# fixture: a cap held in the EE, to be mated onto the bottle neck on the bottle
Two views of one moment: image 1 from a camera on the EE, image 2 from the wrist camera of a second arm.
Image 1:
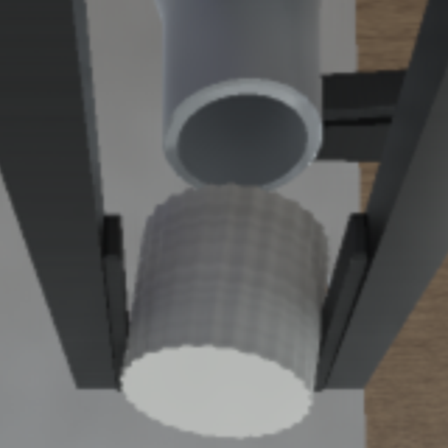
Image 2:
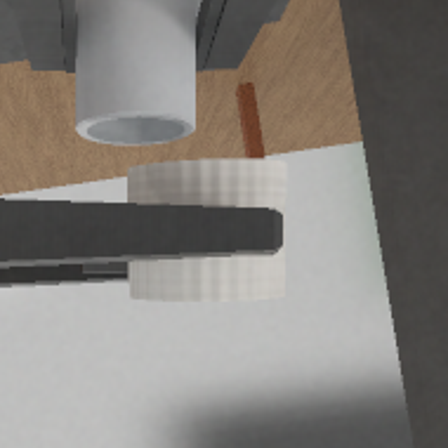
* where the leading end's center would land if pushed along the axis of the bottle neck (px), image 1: [235, 206]

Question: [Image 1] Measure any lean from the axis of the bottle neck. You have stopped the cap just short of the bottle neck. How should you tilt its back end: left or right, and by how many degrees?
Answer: Right, 8°

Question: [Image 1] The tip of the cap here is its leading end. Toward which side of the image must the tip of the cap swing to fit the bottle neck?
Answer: Left
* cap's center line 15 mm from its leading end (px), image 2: [205, 255]
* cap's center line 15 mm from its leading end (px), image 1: [221, 348]
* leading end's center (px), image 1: [235, 248]
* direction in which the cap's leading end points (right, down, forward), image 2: [-0.02, -0.99, -0.11]
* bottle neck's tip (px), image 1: [241, 144]
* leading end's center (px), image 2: [205, 166]
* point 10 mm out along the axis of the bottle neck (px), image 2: [135, 189]
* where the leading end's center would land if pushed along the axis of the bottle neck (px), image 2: [205, 129]
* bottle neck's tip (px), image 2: [135, 131]

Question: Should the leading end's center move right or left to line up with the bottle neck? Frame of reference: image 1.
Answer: right

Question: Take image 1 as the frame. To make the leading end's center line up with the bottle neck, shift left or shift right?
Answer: right

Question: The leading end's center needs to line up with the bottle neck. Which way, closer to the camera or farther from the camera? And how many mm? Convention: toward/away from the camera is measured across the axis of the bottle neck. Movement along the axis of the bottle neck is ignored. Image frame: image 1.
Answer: 11.8 mm closer
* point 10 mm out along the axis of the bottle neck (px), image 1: [242, 216]
